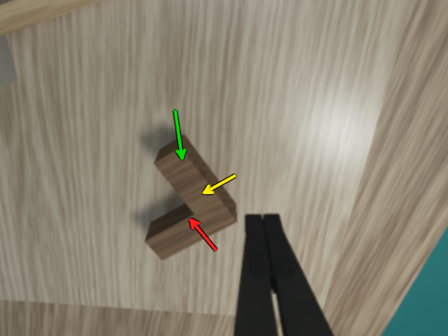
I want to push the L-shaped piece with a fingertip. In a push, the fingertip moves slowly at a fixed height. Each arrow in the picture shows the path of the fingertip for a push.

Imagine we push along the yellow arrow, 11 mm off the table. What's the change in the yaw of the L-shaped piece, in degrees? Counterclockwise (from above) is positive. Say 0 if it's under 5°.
0
